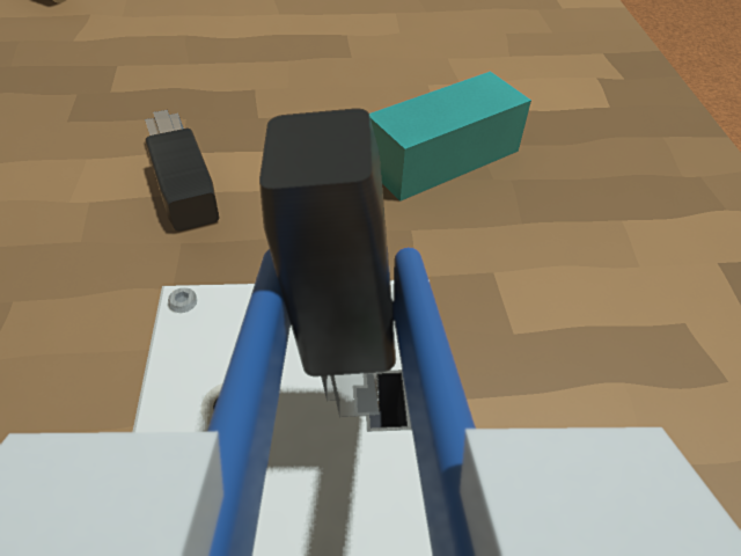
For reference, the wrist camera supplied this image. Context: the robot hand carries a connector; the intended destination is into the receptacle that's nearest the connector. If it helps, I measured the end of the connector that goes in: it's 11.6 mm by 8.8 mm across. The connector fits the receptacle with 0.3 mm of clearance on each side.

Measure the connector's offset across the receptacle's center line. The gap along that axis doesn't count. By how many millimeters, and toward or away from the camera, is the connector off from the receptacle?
6.2 mm toward the camera.
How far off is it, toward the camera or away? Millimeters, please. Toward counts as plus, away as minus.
+6.2 mm
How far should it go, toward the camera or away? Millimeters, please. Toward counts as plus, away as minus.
-6.2 mm
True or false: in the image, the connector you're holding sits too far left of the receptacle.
True
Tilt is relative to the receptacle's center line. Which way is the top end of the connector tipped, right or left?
It's tipped left.
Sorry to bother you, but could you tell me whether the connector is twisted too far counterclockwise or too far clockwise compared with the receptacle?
Clockwise
